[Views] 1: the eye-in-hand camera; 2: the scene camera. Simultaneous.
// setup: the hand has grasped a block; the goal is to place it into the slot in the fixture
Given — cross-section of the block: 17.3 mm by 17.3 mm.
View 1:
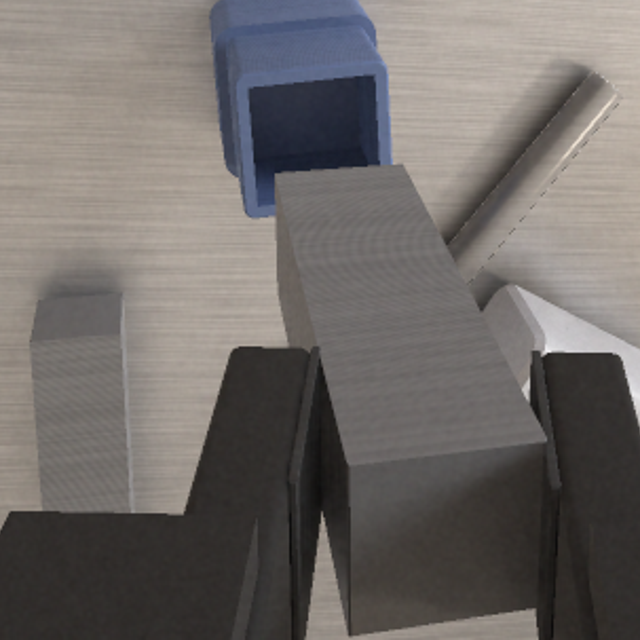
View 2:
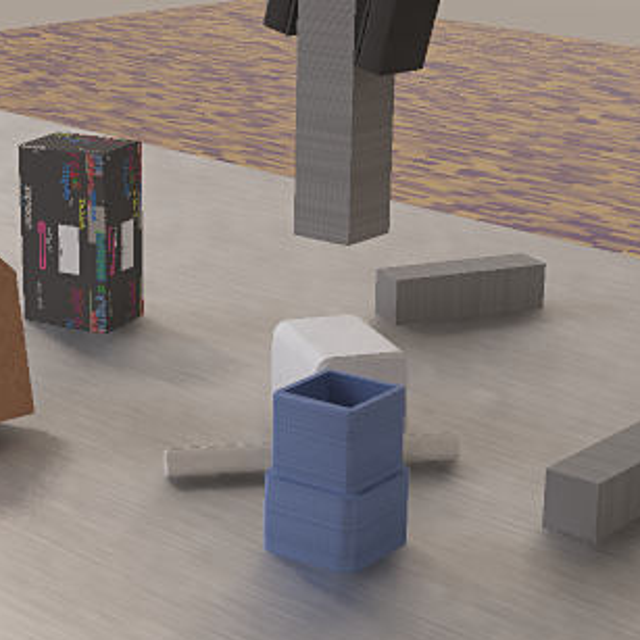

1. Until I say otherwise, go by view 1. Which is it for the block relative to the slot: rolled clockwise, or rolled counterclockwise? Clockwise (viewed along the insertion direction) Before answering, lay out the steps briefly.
Across its tip, its midline runs from [275, 232] to [402, 222]
Matched to the slot, that would run from [275, 235] to [402, 219]
So it's rolled about 3° clockwise
So: clockwise
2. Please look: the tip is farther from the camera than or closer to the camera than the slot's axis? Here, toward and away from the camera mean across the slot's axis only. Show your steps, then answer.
View 1: tip at [339, 227], slot at [316, 140]
View 2: tip at [341, 234], slot at [339, 389]
Let g be the gap along the axis, d the offset away from view 1's camera, and s the offset to the right in view 1
s ≈ -1.0 mm
In view 1 it looks 12.0 mm out along the axis: 0.38 g + 0.93 d + 0.01 s = 12.0
In view 2 it looks 39.3 mm out along the axis: 0.95 g + 0.3 d + 0.11 s = 39.3
Solving: g = 42.9 mm, d = -4.6 mm
So: closer
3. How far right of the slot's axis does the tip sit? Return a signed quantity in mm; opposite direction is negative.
-1.0
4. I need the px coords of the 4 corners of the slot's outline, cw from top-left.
[247, 87], [375, 74], [381, 191], [257, 206]
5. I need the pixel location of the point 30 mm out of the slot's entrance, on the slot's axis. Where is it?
[342, 213]
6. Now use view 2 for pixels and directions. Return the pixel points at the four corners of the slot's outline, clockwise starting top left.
[282, 391], [329, 371], [396, 387], [350, 408]
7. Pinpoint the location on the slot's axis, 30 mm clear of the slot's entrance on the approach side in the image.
[342, 279]
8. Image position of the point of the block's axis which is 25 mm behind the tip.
[344, 136]
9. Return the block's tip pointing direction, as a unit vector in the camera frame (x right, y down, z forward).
[-0.01, 0.93, 0.38]
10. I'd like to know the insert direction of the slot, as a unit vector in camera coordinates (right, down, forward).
[-0.01, 0.93, 0.38]
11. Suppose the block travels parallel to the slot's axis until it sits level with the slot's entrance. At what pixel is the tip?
[337, 394]
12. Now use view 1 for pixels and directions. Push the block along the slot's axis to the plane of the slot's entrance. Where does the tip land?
[302, 119]
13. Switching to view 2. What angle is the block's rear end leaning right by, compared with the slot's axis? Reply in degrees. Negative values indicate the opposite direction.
0
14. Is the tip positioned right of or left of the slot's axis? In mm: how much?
0.6 mm left
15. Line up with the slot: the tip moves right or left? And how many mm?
0.6 mm right
